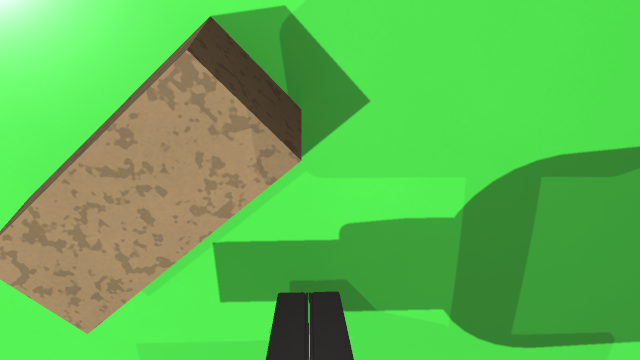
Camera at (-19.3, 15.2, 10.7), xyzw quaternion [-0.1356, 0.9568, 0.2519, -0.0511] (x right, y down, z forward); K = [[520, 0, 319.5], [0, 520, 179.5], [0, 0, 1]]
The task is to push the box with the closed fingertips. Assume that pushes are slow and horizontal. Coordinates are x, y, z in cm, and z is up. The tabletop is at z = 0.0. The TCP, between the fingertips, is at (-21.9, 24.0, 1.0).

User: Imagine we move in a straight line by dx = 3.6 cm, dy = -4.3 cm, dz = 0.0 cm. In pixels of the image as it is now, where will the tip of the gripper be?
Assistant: (194, 114)

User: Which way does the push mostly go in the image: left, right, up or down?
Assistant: up

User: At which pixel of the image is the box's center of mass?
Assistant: (146, 181)

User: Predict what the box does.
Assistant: It slides, and turns counterclockwise by about 40° (seen from above).

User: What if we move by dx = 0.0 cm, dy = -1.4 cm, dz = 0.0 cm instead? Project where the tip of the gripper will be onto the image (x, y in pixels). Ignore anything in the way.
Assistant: (325, 262)

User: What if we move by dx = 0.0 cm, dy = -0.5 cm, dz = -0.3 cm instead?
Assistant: (314, 281)
